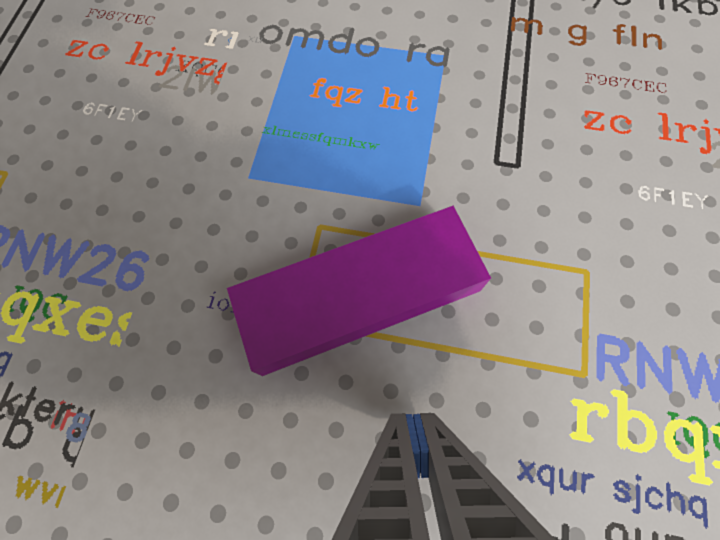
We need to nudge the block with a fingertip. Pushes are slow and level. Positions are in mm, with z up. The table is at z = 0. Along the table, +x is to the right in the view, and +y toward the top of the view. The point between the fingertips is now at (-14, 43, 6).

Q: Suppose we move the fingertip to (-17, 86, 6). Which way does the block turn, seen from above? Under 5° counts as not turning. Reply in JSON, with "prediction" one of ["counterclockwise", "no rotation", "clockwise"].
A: {"prediction": "counterclockwise"}
